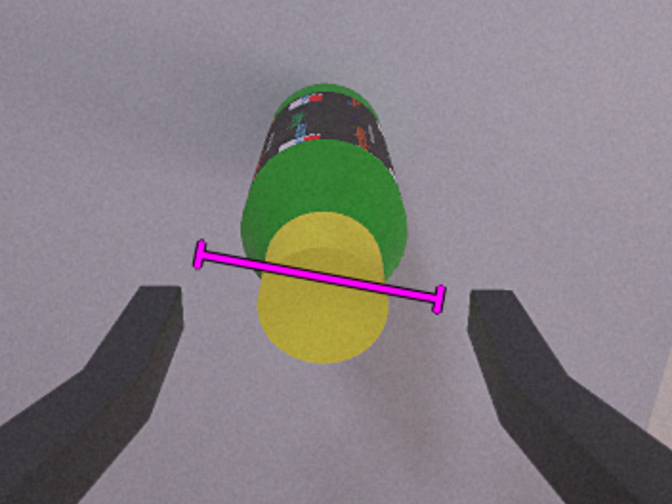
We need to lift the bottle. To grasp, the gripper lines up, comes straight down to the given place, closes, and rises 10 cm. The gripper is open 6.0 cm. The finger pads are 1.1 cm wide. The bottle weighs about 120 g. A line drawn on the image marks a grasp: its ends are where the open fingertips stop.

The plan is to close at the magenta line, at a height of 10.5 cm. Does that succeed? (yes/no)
yes
